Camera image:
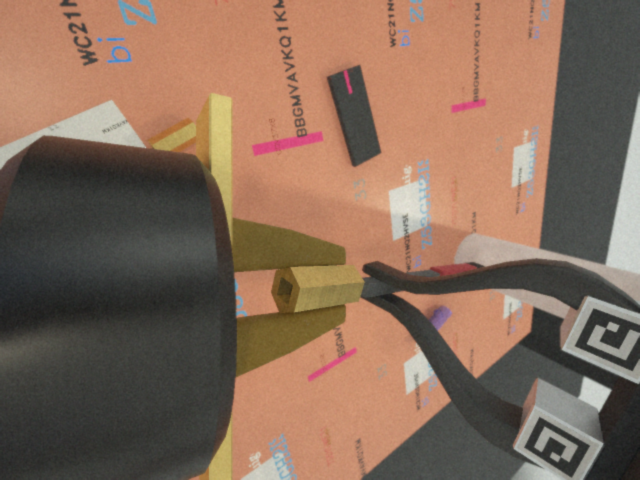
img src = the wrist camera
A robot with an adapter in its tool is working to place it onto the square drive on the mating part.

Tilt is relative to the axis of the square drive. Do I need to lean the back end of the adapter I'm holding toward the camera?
No.
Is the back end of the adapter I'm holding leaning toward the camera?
Yes.
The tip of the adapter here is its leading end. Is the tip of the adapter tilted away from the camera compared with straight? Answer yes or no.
yes
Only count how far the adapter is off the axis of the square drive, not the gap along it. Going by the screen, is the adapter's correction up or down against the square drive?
The correction is down on the screen.
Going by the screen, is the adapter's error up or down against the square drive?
The error is up on the screen.
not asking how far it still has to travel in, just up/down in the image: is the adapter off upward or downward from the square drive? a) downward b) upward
b
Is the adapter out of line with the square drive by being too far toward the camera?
Yes
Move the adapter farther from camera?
Yes
